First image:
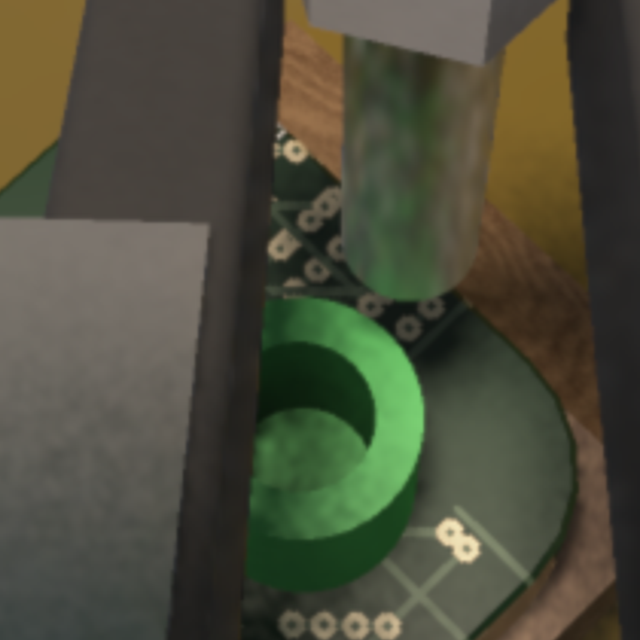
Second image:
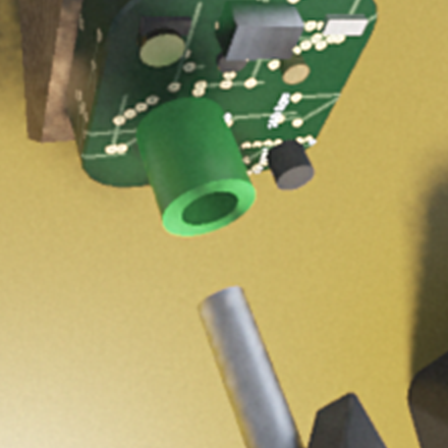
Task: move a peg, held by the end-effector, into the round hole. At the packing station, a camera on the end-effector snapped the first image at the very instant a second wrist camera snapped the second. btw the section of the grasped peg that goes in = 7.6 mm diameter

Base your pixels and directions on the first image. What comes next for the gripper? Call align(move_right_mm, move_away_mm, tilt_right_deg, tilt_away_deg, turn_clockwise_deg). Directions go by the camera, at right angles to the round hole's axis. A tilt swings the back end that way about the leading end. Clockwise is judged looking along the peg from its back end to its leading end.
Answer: align(-6.2, -7.7, 0, -4, 0)
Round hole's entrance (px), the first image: [298, 416]
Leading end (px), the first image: [409, 237]
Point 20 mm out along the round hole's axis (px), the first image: [292, 317]
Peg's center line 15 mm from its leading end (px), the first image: [418, 121]
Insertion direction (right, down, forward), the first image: [0.08, 0.38, 0.92]
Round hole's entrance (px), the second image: [210, 208]
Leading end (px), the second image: [220, 299]
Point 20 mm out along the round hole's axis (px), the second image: [252, 326]
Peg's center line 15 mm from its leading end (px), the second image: [254, 391]
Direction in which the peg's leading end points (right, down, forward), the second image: [-0.43, -0.77, 0.47]
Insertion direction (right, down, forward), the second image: [-0.41, -0.74, 0.53]
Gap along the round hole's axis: 10 mm
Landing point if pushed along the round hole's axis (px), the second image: [201, 242]
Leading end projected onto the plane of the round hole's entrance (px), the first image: [405, 293]
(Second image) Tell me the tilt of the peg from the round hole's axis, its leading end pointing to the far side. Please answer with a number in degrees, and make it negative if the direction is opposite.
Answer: -3.9
